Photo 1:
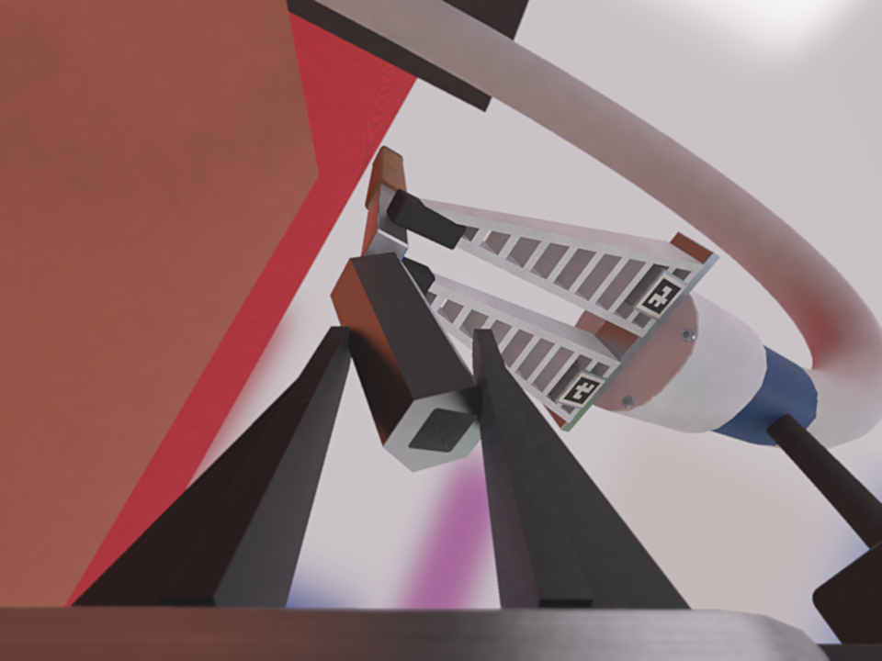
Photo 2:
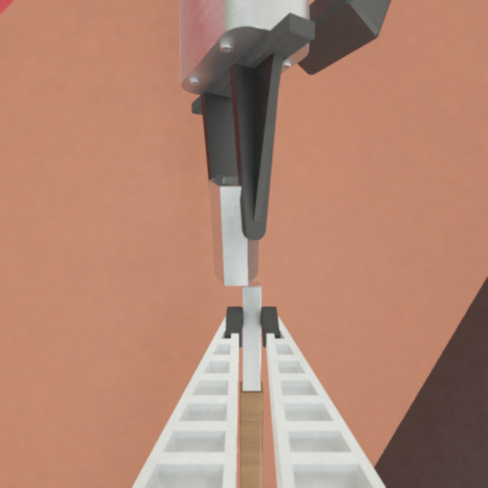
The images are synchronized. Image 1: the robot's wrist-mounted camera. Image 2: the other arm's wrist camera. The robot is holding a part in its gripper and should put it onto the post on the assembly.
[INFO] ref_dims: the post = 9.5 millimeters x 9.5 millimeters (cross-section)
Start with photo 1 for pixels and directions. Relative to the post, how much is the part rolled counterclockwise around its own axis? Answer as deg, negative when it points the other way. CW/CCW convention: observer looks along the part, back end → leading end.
0
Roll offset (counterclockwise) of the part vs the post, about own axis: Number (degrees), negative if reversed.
0
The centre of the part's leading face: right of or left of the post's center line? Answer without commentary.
Left
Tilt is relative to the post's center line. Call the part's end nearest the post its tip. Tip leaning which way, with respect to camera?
Toward the camera.
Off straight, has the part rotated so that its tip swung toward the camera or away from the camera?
Toward the camera
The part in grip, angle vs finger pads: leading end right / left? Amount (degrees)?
20° left
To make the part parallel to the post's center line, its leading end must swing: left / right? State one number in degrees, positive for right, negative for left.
17
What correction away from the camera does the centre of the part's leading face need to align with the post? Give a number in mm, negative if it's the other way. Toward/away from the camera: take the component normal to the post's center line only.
-7
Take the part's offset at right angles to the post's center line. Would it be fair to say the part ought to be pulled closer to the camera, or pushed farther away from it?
pulled
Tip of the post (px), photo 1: (384, 253)
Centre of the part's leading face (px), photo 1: (373, 287)
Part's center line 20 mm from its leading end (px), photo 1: (396, 334)
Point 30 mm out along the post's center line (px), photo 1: (382, 303)
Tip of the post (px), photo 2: (251, 283)
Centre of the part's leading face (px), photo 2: (236, 275)
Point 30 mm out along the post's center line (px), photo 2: (252, 225)
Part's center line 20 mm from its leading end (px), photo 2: (235, 239)
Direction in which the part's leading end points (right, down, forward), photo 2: [0.01, 0.89, 0.46]
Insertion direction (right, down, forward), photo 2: [0.00, 0.99, 0.16]
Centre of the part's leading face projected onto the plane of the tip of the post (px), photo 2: (236, 284)
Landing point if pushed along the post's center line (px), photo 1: (374, 280)
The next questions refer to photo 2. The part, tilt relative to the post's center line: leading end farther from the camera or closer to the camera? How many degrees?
18° farther
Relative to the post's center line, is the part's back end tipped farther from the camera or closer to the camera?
Closer
